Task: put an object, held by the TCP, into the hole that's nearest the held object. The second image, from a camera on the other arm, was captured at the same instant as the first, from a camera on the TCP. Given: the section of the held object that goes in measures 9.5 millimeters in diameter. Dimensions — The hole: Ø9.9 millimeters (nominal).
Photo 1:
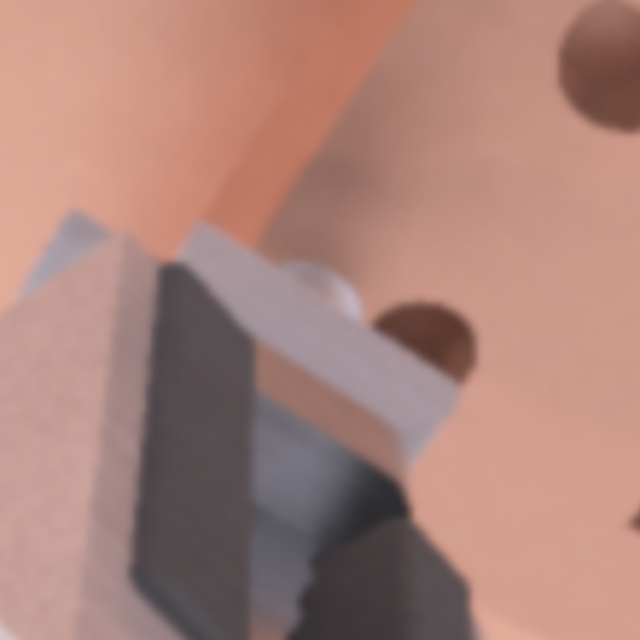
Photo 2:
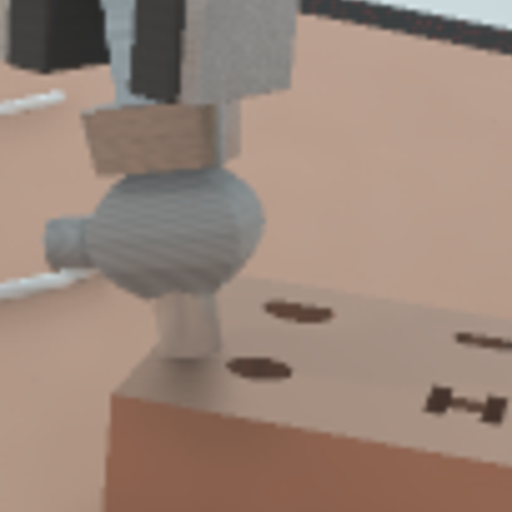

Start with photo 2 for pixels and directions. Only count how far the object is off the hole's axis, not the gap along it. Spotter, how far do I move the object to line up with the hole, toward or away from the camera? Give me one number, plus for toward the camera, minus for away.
+0.9 mm
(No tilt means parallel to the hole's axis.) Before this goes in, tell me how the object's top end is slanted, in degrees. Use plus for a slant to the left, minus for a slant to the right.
+12°
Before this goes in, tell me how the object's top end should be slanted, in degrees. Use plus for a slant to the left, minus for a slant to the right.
-12°
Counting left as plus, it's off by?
10.3 mm
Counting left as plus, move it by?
-10.3 mm
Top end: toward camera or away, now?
away
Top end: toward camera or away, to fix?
toward
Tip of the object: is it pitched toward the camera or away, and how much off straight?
Toward, 8°
